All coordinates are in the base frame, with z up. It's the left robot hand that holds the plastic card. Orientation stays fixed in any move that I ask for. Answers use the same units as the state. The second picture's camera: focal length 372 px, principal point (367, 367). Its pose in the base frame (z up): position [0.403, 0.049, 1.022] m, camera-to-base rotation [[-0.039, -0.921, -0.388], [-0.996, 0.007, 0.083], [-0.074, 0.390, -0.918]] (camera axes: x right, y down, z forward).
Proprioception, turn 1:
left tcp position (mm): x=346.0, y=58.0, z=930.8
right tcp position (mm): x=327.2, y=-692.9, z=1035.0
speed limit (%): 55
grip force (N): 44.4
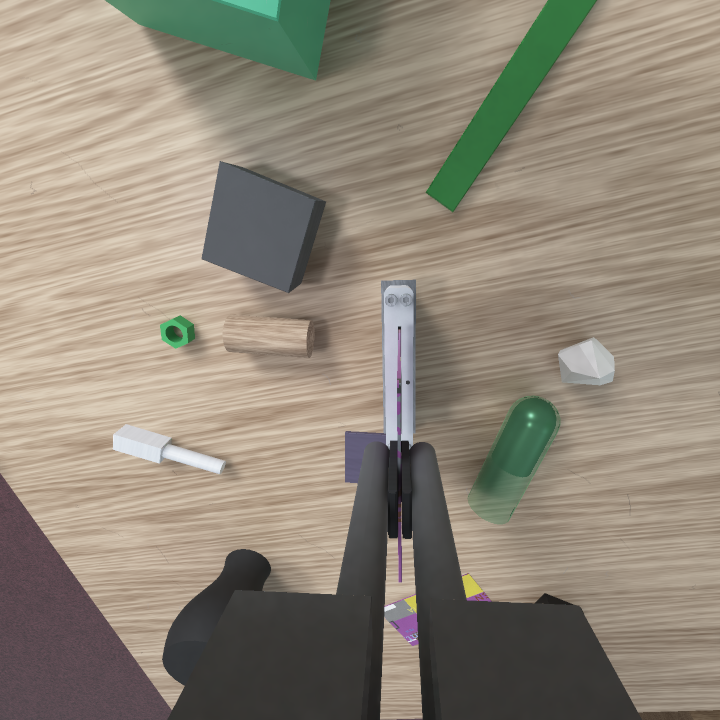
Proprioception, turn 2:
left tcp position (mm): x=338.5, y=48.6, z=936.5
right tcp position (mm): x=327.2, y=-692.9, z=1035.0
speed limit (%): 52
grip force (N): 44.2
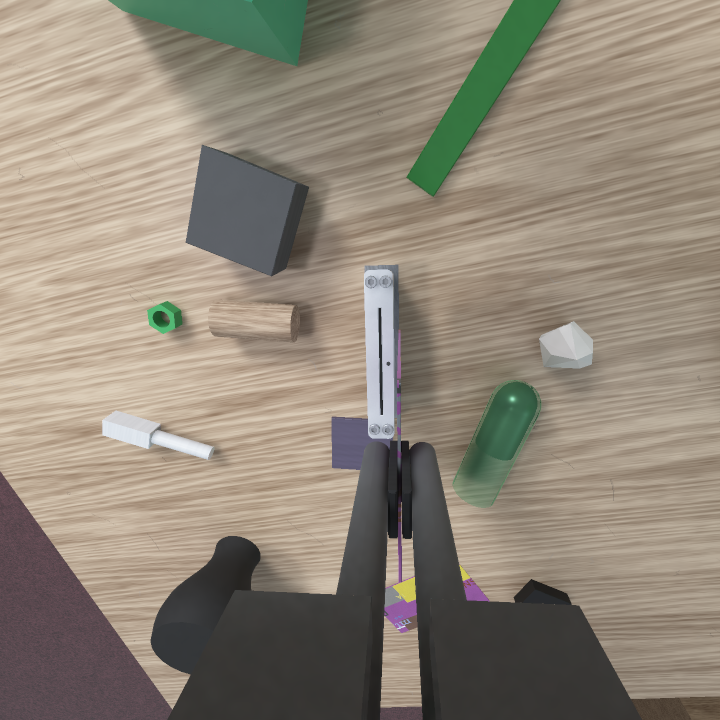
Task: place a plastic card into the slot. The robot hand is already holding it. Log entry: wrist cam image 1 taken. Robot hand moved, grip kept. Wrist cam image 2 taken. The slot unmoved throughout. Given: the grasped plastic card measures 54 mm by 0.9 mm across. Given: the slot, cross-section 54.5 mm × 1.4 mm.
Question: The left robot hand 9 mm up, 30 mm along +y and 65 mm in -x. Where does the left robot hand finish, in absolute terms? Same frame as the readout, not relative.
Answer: x=273.5, y=78.6, z=945.5
